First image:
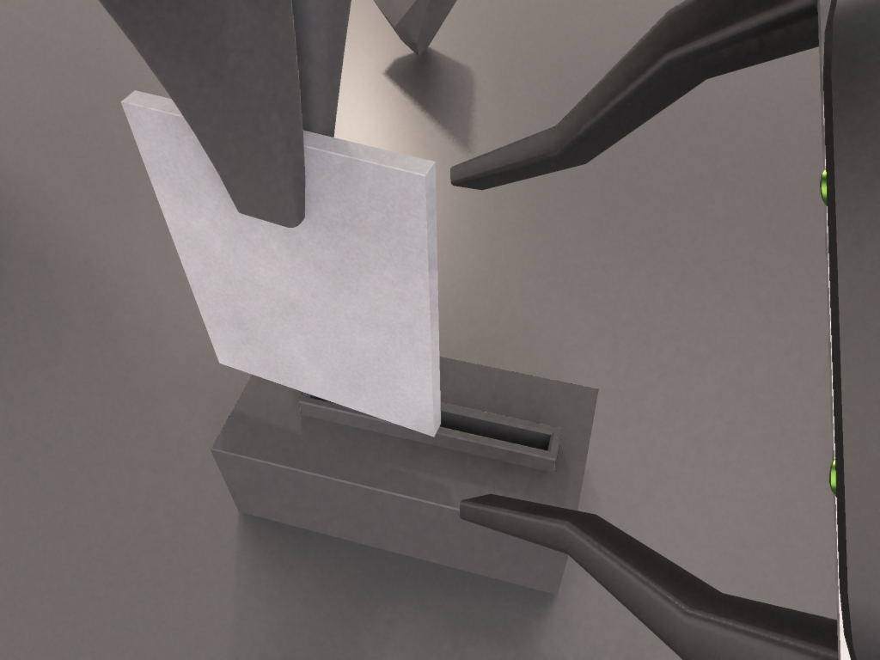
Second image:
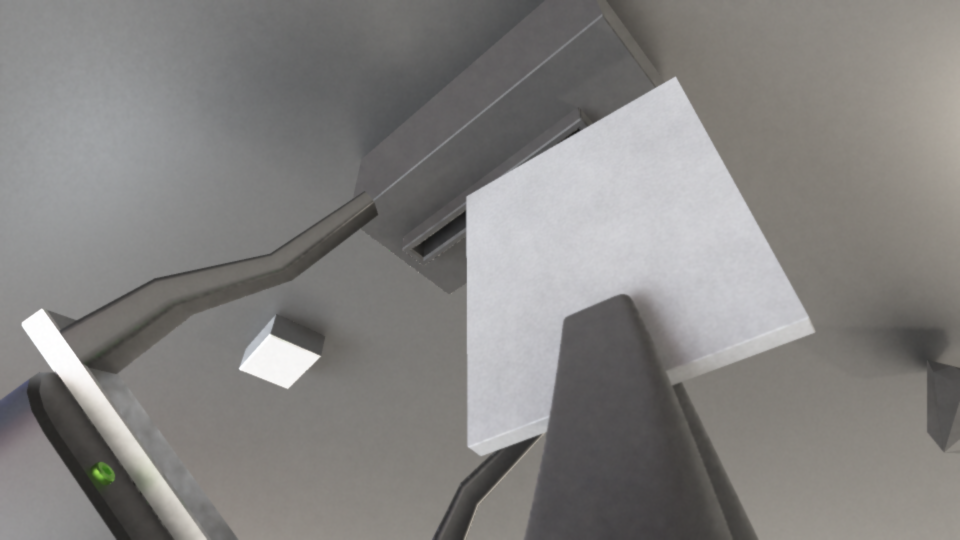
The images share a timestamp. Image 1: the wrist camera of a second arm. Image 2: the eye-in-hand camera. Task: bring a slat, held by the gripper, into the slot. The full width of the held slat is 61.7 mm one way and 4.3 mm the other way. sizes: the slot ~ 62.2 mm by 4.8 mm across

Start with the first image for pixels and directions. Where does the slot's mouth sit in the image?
(427, 414)
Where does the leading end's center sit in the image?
(326, 392)
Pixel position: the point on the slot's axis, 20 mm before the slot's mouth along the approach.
(425, 364)
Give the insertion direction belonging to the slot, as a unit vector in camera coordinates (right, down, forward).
[0.02, 0.65, 0.76]
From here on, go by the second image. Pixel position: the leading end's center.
(567, 146)
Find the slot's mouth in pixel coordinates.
(494, 199)
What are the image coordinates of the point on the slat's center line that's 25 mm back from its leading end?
(580, 204)
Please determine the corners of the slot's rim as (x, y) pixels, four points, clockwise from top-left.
(412, 250), (579, 129), (589, 141), (423, 258)
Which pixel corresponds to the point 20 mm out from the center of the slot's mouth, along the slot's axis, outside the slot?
(497, 246)
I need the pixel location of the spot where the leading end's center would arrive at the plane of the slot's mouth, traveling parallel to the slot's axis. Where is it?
(566, 142)
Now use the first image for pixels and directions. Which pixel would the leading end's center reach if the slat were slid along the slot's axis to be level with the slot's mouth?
(327, 397)
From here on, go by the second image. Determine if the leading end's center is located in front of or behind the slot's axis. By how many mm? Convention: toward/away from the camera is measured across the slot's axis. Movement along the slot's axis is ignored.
15.4 mm in front
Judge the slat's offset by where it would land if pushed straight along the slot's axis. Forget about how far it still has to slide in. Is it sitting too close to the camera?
Yes
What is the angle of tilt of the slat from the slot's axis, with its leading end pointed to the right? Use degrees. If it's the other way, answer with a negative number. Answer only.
0
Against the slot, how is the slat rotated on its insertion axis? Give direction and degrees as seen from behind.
Clockwise 7°
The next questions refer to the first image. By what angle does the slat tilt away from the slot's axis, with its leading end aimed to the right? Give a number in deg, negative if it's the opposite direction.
0
